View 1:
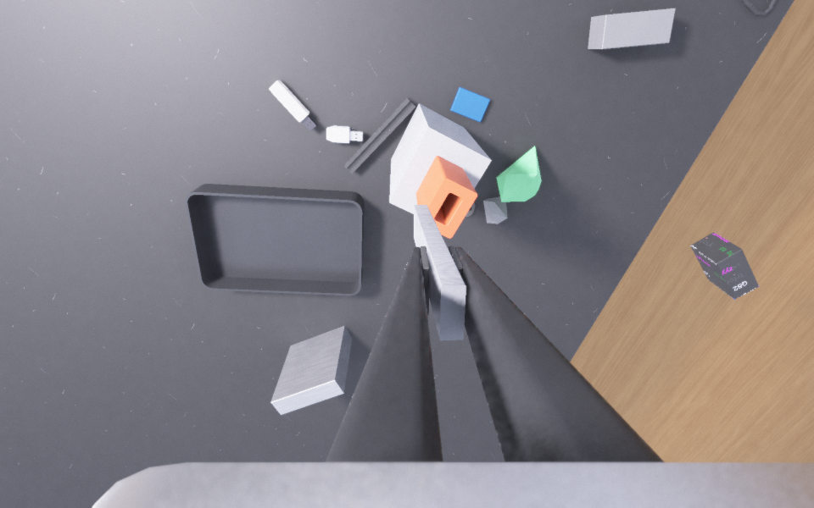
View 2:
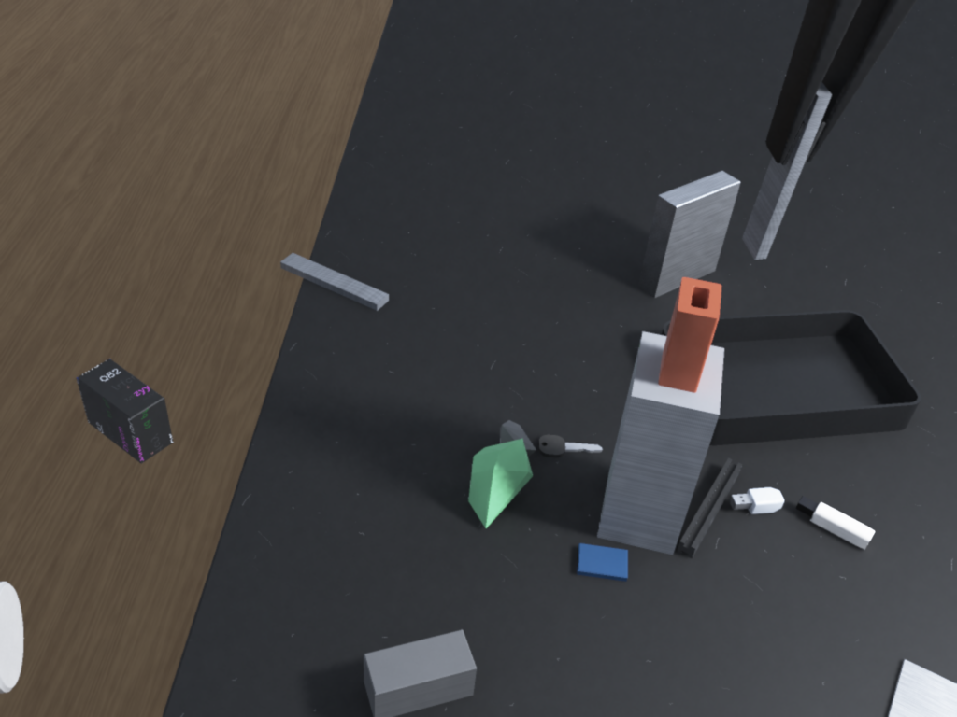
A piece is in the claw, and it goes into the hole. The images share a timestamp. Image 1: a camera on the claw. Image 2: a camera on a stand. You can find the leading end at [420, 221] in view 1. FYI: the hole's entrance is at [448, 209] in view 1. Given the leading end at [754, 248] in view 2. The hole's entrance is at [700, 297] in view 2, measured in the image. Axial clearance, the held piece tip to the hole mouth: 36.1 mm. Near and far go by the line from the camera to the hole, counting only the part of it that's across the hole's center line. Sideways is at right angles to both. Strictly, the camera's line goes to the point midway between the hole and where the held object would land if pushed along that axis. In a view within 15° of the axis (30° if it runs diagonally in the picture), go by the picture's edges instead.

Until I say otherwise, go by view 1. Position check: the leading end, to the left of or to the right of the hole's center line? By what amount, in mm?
15.9 mm left
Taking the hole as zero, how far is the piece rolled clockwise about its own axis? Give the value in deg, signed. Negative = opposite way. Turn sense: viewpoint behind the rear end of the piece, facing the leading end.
-27.1
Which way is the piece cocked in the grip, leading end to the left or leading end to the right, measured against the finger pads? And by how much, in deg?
3.4° left
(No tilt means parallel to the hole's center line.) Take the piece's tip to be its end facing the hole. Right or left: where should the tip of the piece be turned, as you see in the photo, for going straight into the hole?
right
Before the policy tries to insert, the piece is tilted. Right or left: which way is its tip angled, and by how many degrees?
Left, 3.7 degrees
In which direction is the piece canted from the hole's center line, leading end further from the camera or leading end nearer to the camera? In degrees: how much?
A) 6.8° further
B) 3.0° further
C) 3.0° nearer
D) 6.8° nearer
A
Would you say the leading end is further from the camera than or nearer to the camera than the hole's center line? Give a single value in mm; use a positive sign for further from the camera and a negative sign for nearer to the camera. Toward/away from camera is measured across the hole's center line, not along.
-11.8
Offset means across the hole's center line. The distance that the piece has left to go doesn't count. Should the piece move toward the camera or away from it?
away
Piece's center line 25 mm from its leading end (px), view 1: [425, 235]
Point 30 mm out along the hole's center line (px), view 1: [454, 230]
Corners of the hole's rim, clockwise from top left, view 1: [449, 192], [463, 199], [446, 225], [433, 219]
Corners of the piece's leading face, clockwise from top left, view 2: [741, 238], [753, 236], [766, 258], [754, 259]
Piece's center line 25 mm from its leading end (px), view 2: [768, 211]
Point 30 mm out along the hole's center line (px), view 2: [712, 252]
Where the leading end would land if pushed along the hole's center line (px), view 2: [736, 302]
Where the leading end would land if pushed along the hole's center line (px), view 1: [417, 197]
